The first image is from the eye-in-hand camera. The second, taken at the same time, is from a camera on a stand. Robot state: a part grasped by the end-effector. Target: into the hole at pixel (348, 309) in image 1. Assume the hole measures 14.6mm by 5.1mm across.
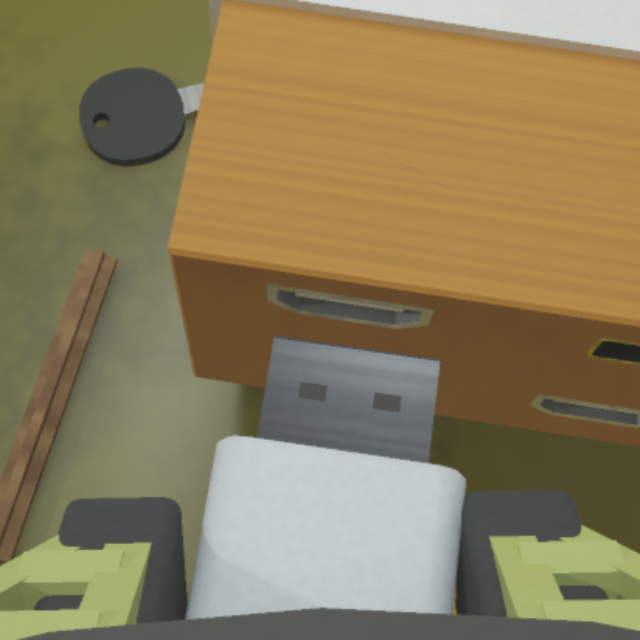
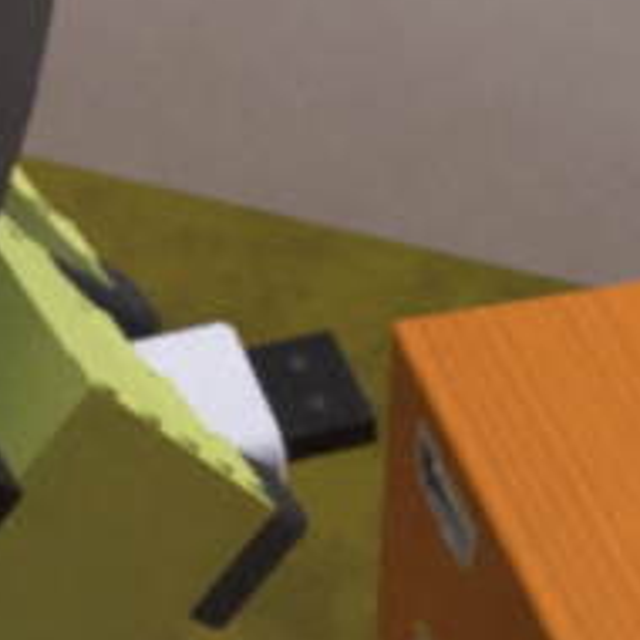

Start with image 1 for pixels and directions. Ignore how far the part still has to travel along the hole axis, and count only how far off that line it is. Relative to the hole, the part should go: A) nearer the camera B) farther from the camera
B
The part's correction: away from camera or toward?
Away from the camera.
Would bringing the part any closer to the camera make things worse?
Yes
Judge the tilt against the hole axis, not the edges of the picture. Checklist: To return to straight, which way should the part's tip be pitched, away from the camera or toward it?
The tip should be pitched 3.9° away from the camera.
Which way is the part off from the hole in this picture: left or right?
right
